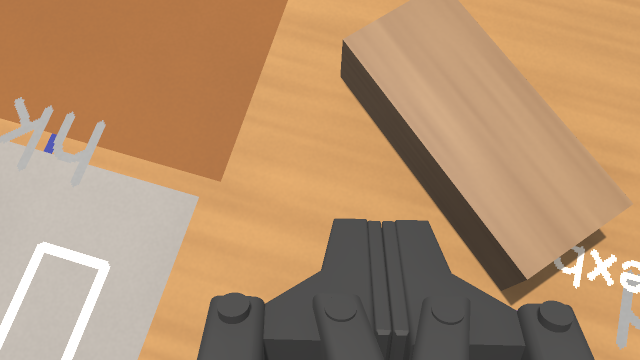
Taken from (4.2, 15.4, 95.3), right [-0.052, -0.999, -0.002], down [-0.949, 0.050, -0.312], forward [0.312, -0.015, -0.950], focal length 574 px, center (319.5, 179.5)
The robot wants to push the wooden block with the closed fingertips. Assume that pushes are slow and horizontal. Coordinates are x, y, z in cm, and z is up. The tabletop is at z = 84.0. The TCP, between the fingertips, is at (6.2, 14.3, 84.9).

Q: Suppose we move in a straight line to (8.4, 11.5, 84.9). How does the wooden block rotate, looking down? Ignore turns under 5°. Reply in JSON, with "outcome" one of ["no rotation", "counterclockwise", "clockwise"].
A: {"outcome": "counterclockwise"}

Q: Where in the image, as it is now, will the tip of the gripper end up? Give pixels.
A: (506, 130)
